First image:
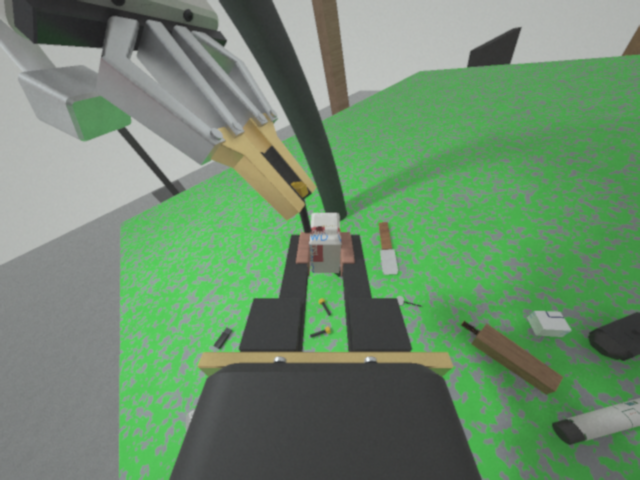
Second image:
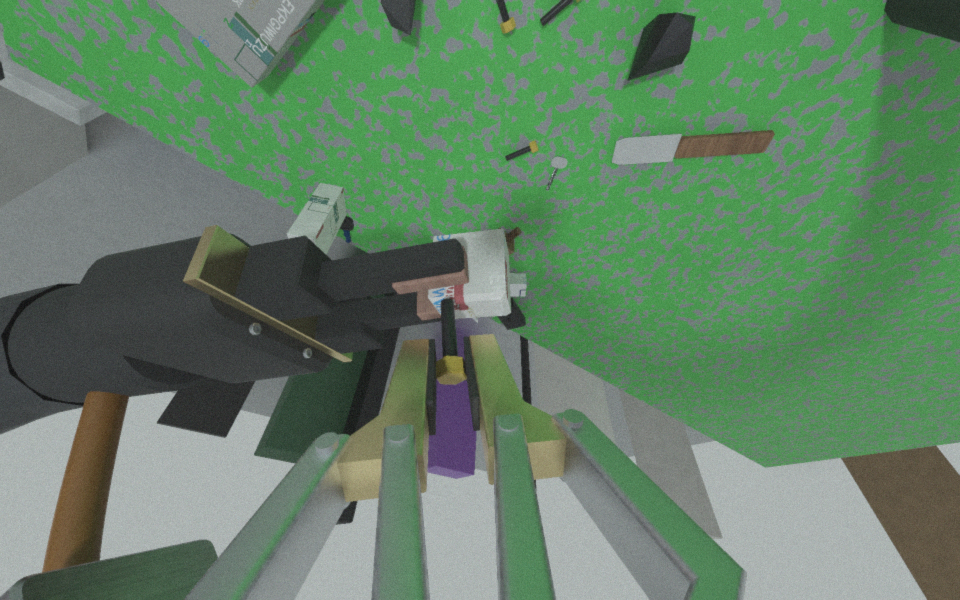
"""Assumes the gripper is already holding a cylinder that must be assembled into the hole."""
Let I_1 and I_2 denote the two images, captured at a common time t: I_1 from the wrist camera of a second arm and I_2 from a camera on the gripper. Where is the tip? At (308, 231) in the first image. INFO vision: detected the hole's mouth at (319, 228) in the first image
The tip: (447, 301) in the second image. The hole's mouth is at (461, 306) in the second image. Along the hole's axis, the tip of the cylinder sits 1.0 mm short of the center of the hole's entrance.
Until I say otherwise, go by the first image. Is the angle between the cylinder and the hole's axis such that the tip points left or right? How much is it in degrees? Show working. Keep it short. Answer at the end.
Tip at (308, 231)
30 mm back along its center line: (297, 189)
If it were straight, that would be at (305, 192)
The difference has a component of 7.6 px left
At about 1.74 px/mm, that's 7.6 / 1.74 = 4.4 mm
Its rear end leans asin(4.4 / 30) = 8° that way, so its tip points right
Answer: right, 8°
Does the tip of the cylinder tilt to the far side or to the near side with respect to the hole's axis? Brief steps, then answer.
Tip at (308, 231)
30 mm back along its center line: (297, 189)
If it were straight, that would be at (305, 192)
The difference has a component of 4.5 px to the far side
At about 0.94 px/mm, that's 4.5 / 0.94 = 4.8 mm
Its rear end leans asin(4.8 / 30) = 9° that way, so its tip points to the near side
Answer: near side
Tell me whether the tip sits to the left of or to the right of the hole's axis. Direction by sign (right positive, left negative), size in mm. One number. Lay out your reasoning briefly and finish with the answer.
Tip at (308, 231), hole at (319, 228)
Gap along the axis ≈ 1.0 mm
Pushed straight in, it lands at (308, 232)
Its miss has a component of 11.8 px left
Scale that way ≈ 1.47 px/mm
Offset = 11.8 / 1.47 = 8.0 mm
Answer: -8.0
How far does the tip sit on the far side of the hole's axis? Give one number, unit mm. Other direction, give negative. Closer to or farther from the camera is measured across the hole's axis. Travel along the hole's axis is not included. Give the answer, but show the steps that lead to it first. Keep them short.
The first image: tip at (308, 231), hole at (319, 228)
The second image: tip at (447, 301), hole at (461, 306)
Let g be the gap along the axis, d the offset away from the first image's camera, and s the offset to the right in the first image
s ≈ -8.0 mm
In the first image it looks -1.8 mm out along the axis: 0.74 g + 0.67 d + 0.02 s = -1.8
In the second image it looks -1.9 mm out along the axis: 0.91 g - 0.14 d + 0.4 s = -1.9
Solving: g = 0.9 mm, d = -3.4 mm
Answer: -3.4
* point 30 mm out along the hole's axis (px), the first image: (318, 190)
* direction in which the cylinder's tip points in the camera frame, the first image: [0.16, 0.78, 0.60]
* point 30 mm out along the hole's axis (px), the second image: (458, 378)
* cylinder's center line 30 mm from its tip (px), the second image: (451, 371)
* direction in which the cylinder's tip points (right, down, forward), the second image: [-0.11, -0.78, 0.62]
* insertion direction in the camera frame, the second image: [0.01, -0.88, 0.47]
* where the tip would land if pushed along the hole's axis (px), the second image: (447, 299)
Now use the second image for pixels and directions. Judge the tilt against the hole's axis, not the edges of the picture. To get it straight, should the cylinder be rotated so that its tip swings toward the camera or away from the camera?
Toward the camera
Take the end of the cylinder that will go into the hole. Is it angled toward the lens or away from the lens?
Away from the lens
